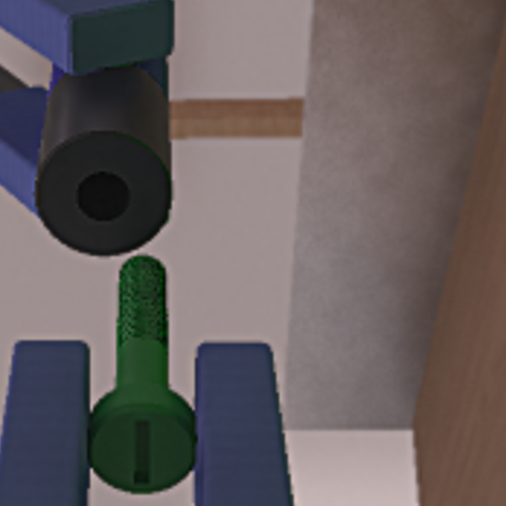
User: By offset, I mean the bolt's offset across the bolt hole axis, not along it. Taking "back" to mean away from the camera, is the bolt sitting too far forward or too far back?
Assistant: too far back
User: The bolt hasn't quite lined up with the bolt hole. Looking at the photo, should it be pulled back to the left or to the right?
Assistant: It should be pulled back to the left.
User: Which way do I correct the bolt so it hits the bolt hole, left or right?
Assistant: left
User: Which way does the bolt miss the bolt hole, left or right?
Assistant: right
